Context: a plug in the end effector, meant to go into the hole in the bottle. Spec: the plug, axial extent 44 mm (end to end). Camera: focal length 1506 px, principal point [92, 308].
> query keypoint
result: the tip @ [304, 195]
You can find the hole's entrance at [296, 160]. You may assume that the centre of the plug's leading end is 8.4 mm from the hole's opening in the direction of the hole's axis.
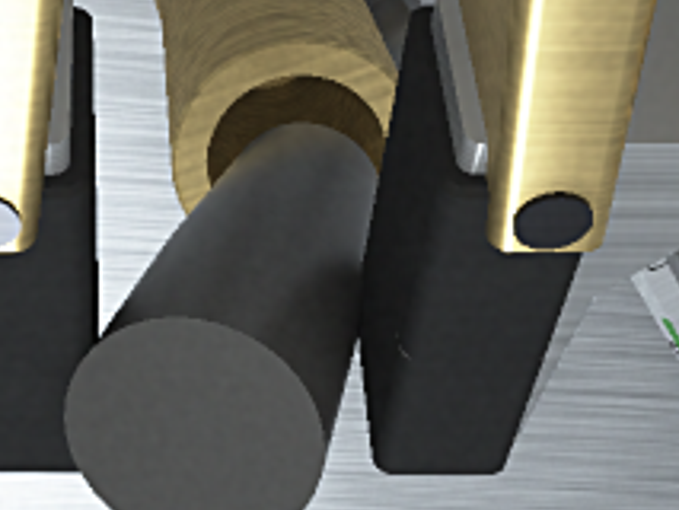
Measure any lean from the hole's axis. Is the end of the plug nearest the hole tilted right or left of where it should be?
right

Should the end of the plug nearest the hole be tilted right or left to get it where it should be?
left

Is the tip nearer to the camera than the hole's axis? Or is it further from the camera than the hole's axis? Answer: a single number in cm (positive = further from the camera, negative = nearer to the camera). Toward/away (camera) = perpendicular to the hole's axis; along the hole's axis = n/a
-0.01

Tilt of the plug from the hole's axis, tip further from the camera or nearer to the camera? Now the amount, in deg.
Further, 6°

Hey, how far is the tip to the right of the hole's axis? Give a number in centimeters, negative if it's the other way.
0.00

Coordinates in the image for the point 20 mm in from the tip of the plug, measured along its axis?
[261, 287]

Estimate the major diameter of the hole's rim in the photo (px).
181 px

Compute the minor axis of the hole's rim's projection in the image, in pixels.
164 px

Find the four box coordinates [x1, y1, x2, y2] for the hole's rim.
[206, 75, 386, 241]

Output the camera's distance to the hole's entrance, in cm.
14.7 cm

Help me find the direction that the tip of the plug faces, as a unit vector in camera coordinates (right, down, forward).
[0.29, -0.43, 0.85]

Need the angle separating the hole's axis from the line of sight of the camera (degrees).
24°

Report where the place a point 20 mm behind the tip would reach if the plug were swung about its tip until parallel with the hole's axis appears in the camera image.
[330, 298]

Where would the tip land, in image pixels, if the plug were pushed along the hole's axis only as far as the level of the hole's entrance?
[295, 159]

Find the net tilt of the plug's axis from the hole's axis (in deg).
16°
